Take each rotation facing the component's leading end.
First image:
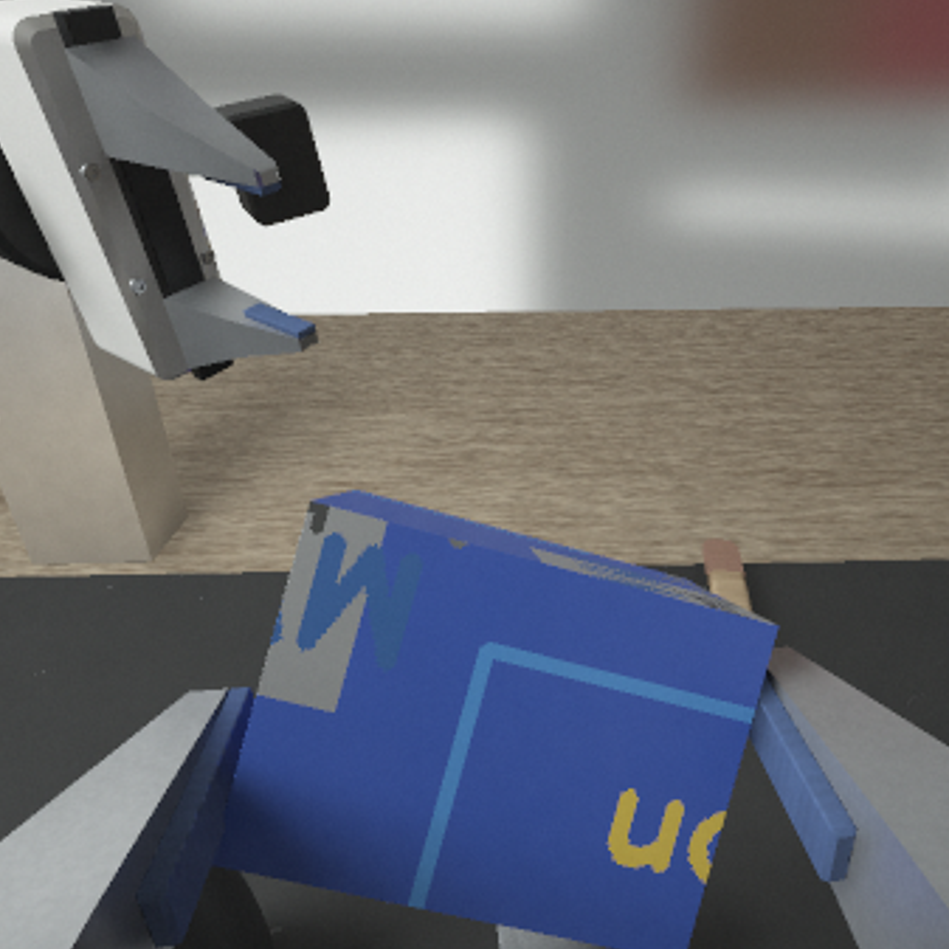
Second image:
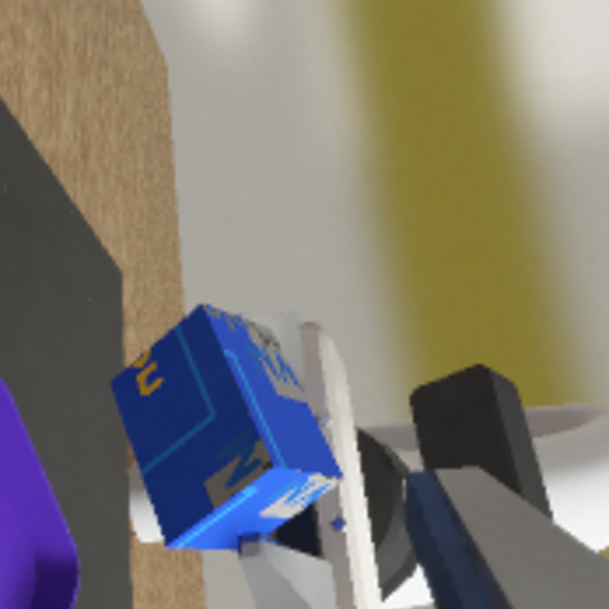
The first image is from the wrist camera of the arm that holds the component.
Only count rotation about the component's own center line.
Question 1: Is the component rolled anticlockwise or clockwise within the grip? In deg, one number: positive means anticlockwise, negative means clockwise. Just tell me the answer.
19
